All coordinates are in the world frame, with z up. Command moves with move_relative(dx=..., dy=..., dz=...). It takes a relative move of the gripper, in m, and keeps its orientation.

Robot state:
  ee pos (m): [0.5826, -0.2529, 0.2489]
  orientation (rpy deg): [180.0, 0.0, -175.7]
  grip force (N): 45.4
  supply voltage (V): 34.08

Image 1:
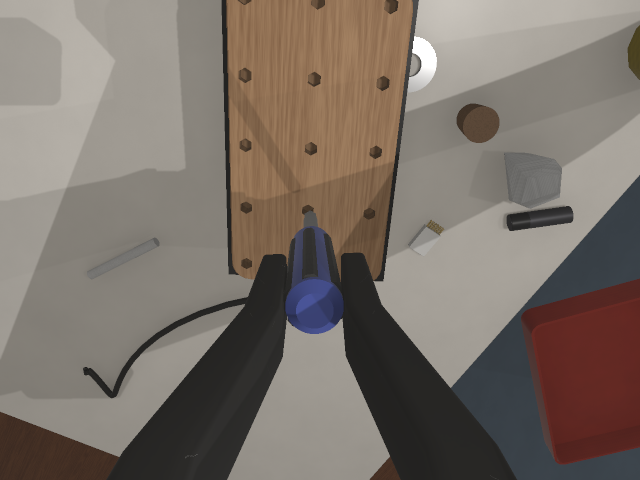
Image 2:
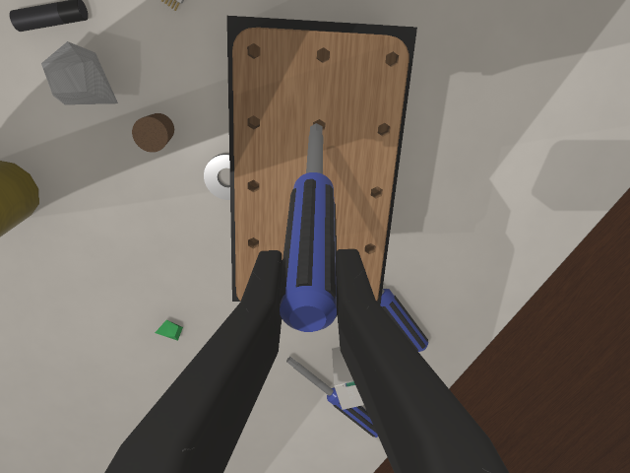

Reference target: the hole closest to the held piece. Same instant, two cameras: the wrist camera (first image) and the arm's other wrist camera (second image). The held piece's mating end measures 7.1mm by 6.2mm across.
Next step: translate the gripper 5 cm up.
move_relative(dx=0.0000, dy=0.0000, dz=0.0500)
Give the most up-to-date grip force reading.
45.4 N
